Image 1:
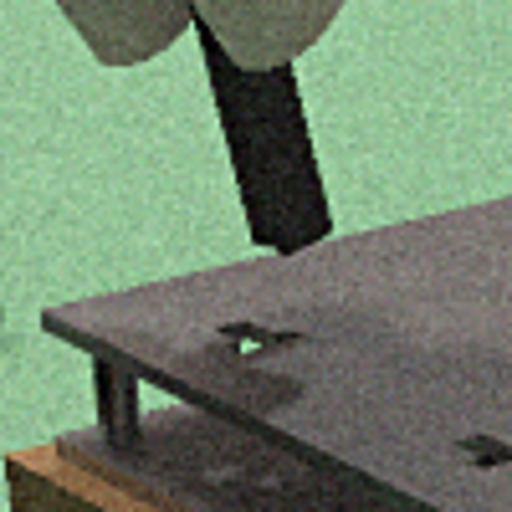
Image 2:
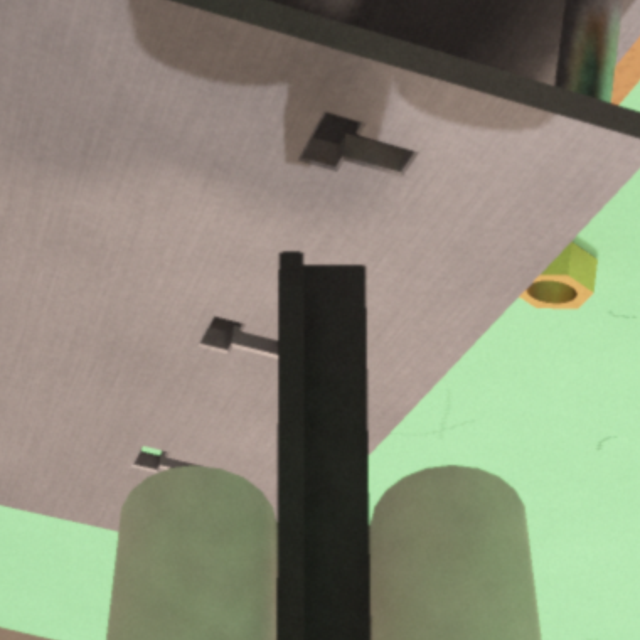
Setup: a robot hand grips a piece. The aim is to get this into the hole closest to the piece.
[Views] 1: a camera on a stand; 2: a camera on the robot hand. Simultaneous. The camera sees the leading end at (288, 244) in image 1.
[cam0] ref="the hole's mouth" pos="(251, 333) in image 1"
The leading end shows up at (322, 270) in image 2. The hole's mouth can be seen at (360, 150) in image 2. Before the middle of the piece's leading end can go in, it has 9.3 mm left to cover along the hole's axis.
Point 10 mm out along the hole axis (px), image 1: (243, 247)
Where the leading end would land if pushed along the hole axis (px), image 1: (295, 324)
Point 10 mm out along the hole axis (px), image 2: (344, 254)

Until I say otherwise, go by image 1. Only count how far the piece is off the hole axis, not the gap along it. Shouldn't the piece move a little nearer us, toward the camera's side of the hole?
Yes

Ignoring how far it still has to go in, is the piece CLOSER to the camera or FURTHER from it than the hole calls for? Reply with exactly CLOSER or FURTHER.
FURTHER
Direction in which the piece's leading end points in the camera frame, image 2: [-0.01, -0.94, 0.34]
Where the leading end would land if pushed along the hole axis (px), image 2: (338, 176)
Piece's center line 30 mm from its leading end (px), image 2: (323, 589)

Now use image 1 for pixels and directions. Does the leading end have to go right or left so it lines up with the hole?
Left

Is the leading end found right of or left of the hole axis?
Right

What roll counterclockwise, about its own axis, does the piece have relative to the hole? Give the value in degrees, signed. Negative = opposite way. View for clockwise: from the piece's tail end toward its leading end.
+15.7

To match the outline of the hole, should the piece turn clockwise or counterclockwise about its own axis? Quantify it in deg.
Clockwise, 15.7 degrees

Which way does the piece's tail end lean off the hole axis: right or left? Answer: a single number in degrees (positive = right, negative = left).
-9.7

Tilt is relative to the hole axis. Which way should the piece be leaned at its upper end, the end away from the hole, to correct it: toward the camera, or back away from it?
Toward the camera

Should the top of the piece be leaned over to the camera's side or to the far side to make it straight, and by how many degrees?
To the camera's side, 2.6 degrees.

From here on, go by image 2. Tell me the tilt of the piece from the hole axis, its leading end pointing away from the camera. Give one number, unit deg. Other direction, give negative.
+5.4

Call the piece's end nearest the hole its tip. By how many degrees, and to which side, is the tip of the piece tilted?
8.4° to the left

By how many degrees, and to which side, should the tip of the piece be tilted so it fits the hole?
8.4° to the right
